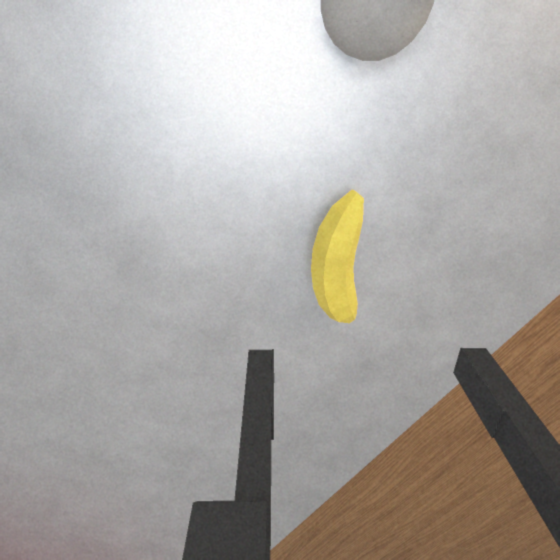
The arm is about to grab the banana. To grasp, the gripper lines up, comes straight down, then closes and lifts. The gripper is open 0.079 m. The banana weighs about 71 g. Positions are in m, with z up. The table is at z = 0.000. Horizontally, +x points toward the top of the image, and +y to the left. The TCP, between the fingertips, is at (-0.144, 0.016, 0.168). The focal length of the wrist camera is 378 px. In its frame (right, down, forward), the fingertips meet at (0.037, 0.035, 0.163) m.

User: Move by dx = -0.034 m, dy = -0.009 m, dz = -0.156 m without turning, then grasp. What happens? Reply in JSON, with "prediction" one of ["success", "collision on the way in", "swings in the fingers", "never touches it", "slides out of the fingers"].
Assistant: {"prediction": "success"}
